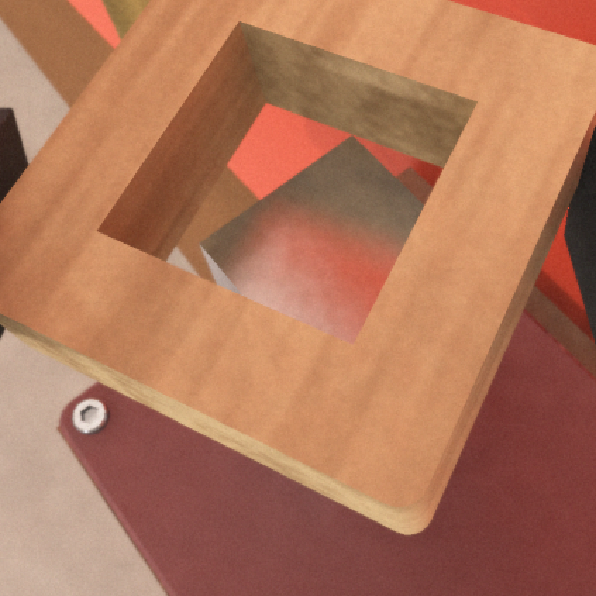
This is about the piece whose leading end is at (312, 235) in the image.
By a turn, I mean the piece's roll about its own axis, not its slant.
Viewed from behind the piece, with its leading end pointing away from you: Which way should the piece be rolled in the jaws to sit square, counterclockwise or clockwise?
counterclockwise
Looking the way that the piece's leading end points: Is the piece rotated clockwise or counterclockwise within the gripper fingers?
clockwise
